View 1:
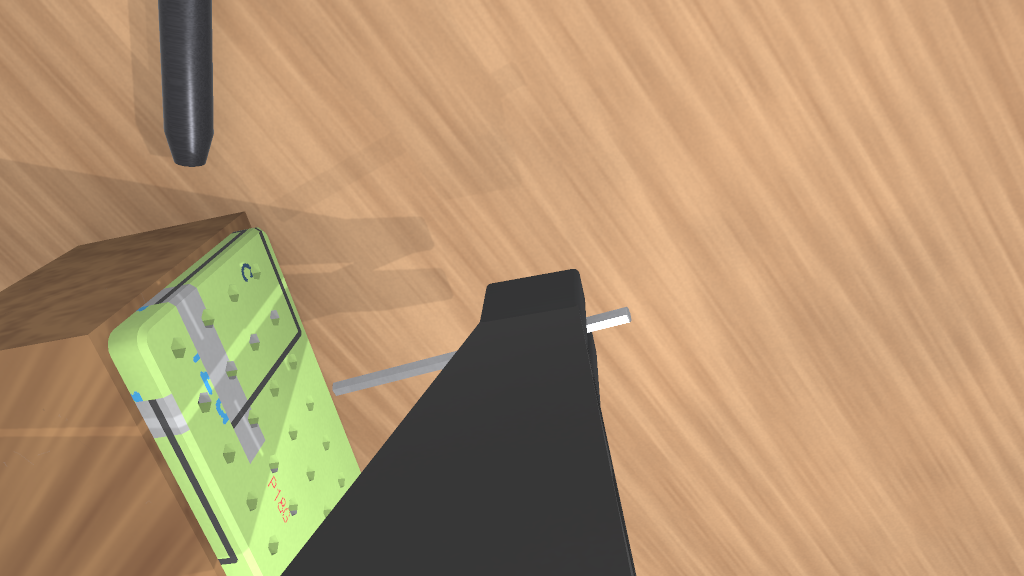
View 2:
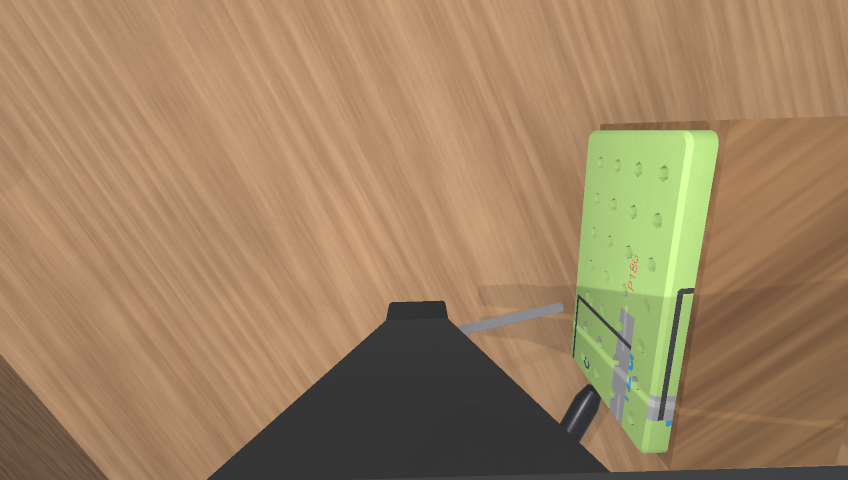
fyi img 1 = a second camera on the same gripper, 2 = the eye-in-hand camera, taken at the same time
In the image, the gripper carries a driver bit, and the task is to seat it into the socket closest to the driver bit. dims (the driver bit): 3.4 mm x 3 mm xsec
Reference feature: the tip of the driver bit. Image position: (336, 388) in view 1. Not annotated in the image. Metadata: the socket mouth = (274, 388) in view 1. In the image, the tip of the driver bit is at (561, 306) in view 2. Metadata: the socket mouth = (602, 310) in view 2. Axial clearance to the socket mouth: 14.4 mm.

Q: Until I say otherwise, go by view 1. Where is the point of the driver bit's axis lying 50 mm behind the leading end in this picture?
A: (545, 335)

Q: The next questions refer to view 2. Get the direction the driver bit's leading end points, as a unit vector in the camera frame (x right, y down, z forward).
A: [0.97, -0.21, 0.07]

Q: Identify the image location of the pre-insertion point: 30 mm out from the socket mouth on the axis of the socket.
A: (514, 313)

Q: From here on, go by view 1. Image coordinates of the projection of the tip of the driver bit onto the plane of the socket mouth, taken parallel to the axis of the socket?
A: (276, 398)

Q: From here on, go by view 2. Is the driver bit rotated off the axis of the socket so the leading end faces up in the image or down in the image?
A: up

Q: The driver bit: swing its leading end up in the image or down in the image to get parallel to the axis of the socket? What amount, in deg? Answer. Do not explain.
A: down, 11°

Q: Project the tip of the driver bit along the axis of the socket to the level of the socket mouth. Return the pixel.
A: (604, 305)

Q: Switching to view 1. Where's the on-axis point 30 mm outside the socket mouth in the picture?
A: (401, 368)

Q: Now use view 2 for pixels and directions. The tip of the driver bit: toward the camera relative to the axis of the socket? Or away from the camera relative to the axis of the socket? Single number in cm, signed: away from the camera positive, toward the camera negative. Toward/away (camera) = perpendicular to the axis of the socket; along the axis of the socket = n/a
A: -0.17

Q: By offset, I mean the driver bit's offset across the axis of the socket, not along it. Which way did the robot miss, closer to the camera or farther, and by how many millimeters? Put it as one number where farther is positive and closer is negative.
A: -1.7 mm

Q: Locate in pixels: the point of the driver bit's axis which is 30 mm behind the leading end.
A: (474, 327)

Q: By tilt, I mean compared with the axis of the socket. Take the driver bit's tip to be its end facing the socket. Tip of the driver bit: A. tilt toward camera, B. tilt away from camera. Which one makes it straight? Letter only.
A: A

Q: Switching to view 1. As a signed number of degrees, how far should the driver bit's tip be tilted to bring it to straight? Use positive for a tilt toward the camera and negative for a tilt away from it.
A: +10°

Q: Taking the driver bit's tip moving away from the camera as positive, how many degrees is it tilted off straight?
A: 10°

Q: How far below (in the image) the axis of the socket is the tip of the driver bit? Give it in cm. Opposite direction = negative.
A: +0.23

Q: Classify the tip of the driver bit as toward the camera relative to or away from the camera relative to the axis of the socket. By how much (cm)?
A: away, 0.04 cm
